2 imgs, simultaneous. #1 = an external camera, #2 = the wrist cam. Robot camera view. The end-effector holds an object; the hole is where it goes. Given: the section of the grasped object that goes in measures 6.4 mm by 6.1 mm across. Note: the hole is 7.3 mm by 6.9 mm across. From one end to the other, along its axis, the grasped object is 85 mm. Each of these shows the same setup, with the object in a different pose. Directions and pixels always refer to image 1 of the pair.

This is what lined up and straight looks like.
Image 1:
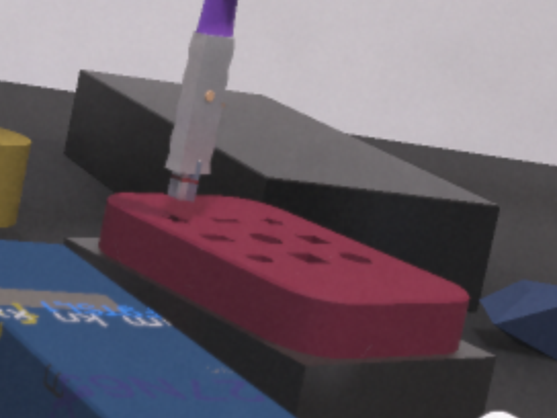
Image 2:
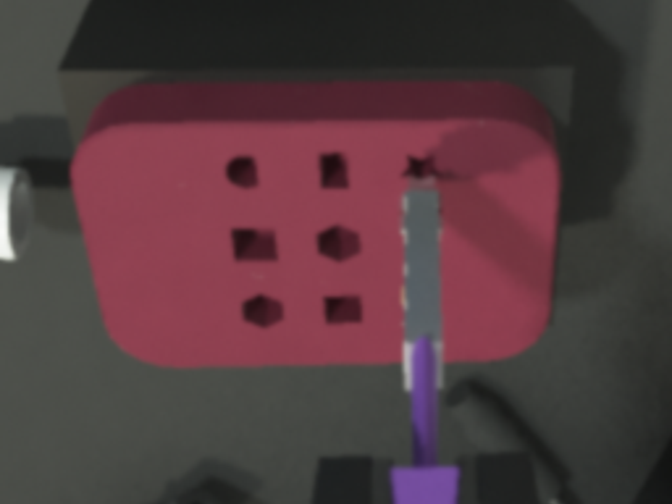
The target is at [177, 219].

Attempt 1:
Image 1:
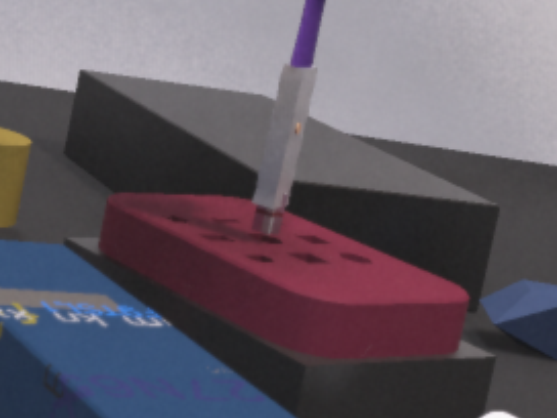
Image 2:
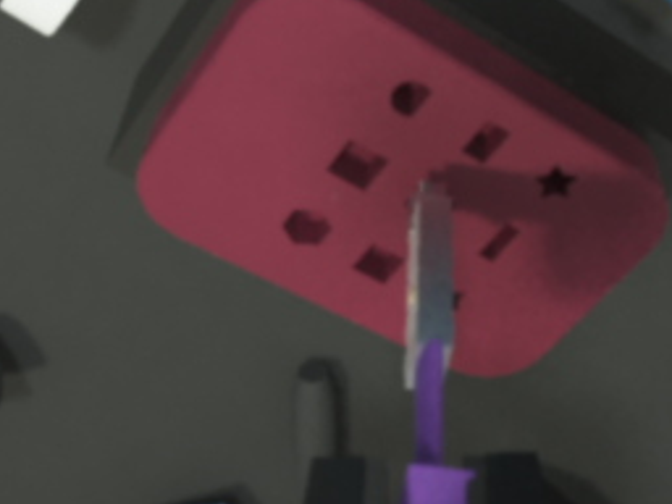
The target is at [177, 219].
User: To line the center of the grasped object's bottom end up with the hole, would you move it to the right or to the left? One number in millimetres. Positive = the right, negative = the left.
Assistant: -20
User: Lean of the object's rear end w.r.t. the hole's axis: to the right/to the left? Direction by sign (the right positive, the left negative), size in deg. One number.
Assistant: 1
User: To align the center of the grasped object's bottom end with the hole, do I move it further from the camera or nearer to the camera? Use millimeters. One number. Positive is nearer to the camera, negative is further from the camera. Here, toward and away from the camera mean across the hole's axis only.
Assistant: -4
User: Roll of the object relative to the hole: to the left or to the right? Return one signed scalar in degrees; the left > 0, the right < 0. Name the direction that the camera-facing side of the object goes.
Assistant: -25
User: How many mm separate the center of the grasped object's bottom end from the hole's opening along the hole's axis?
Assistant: 3 mm

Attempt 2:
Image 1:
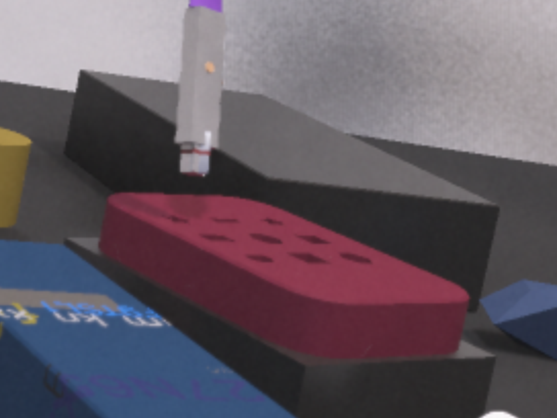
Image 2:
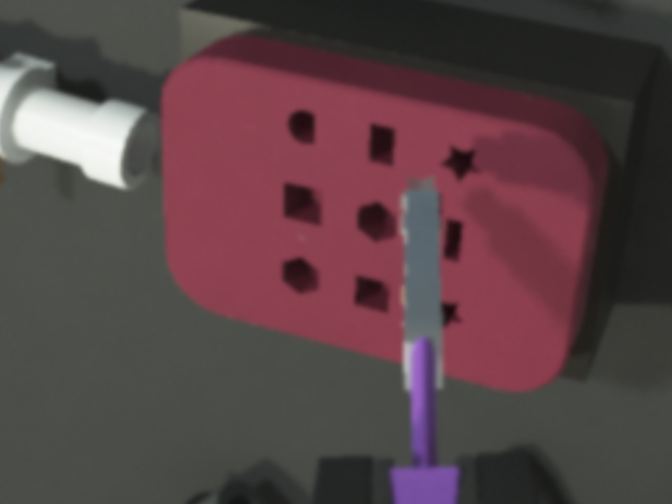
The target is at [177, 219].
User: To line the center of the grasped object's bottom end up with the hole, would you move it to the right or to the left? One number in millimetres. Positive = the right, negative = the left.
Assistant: -2
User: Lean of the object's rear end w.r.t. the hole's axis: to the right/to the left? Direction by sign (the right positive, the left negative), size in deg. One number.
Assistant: -7
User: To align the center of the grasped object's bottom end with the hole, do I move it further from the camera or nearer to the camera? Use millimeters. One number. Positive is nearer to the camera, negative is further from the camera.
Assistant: -2
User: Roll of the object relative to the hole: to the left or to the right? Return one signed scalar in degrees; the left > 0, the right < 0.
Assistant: -3
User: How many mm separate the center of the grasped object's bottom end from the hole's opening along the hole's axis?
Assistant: 12 mm
